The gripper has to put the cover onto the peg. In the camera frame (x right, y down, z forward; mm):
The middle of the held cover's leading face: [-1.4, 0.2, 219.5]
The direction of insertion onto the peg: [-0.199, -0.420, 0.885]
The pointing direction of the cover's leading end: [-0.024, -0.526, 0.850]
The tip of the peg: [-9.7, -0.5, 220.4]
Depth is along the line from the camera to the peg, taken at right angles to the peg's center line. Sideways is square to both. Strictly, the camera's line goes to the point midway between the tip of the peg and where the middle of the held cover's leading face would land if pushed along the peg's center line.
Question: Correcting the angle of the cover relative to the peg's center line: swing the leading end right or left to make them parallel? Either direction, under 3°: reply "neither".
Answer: left
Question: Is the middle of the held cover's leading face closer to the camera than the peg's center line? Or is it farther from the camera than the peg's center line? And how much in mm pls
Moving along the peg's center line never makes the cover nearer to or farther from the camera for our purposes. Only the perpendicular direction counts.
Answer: farther, 3 mm
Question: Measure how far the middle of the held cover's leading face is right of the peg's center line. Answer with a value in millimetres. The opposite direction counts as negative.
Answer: 7
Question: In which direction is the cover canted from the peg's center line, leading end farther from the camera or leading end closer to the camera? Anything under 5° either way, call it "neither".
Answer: neither
